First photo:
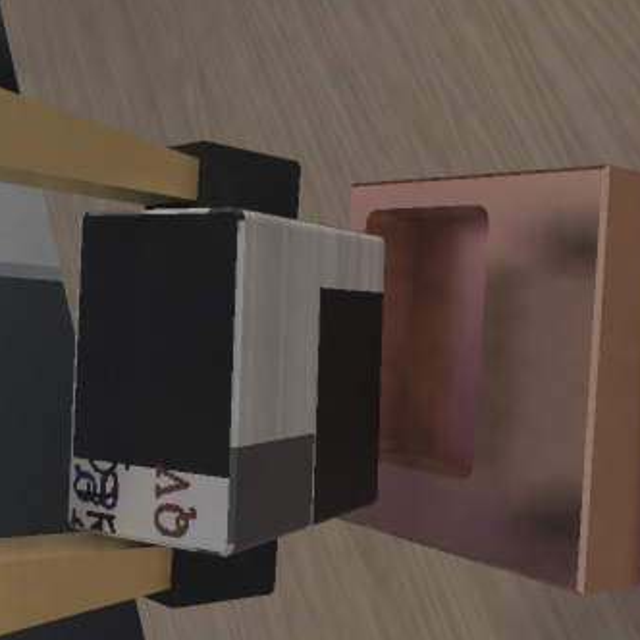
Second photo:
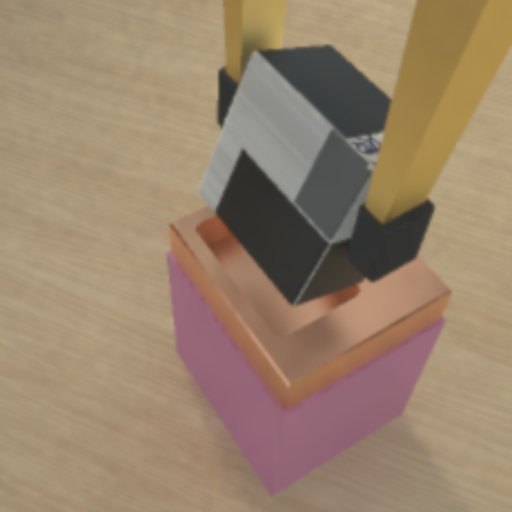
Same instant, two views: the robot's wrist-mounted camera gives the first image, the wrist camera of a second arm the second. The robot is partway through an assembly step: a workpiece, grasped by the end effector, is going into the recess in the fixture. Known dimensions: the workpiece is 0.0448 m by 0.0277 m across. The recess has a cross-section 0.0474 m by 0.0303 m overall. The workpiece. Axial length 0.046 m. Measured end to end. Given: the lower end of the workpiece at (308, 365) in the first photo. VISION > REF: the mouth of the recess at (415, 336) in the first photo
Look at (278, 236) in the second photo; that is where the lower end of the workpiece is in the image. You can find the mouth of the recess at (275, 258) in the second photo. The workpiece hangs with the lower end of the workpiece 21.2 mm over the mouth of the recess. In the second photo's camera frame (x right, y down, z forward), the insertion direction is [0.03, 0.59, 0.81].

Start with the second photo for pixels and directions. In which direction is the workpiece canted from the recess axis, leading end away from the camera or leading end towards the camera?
towards
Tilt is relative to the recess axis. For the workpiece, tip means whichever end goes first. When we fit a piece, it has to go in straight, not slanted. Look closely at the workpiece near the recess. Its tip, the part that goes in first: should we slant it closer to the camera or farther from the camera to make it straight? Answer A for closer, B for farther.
B
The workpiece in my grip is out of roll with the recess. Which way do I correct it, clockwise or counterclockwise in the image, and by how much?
Clockwise, by 1.9°.
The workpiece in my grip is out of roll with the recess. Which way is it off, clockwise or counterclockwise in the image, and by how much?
Counterclockwise, by 1.9°.
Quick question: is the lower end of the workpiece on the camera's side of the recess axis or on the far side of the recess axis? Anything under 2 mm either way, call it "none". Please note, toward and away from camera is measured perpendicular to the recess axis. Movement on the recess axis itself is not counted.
camera's side
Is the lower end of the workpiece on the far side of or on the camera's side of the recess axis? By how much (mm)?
camera's side, 7.6 mm
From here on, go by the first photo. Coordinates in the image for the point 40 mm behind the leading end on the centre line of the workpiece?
(173, 373)
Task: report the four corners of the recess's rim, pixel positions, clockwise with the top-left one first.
(366, 209), (490, 204), (472, 482), (349, 454)
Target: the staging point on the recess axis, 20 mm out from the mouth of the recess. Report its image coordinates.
(334, 332)
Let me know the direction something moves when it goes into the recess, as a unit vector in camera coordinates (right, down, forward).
[0.79, 0.08, 0.61]
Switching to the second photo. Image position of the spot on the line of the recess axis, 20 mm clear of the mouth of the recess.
(279, 217)
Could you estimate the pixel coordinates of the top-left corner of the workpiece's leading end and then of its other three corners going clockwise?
(197, 192), (267, 177), (361, 281), (291, 306)
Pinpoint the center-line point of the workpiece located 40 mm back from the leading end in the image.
(340, 118)
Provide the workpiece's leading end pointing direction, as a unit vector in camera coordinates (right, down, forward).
[-0.30, 0.69, 0.66]
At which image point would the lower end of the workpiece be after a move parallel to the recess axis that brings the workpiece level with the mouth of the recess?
(274, 279)
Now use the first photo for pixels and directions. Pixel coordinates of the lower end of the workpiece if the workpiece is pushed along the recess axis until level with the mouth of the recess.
(395, 368)
